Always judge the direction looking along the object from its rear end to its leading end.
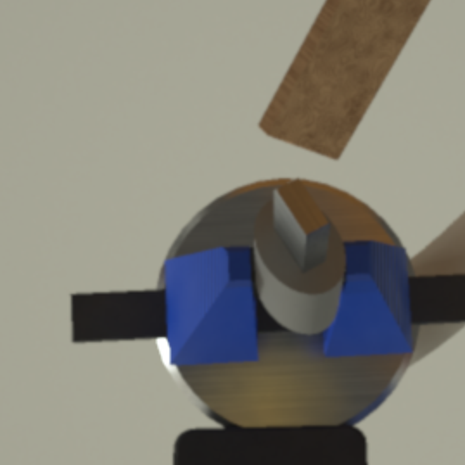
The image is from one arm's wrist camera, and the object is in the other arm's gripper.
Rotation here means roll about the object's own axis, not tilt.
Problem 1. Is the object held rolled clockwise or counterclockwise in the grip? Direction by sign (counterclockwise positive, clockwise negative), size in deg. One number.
-28
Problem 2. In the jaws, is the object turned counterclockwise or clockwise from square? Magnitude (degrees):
Clockwise, 28°
